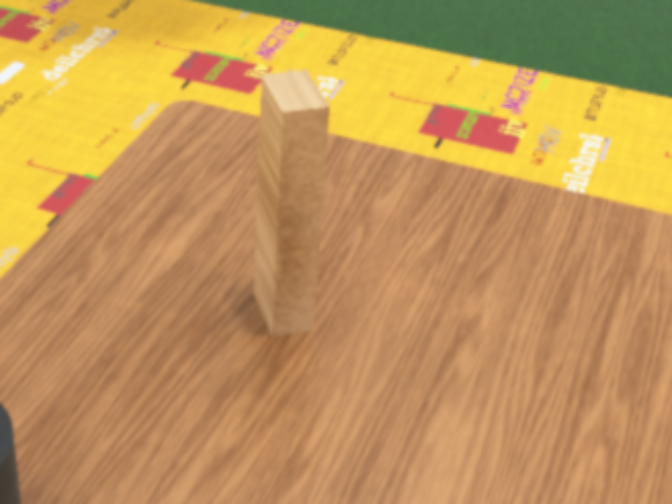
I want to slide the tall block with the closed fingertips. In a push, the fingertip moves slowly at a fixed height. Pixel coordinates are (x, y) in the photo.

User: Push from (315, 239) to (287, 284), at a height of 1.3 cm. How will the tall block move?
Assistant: It slides, and turns counterclockwise by about 30° (seen from above).
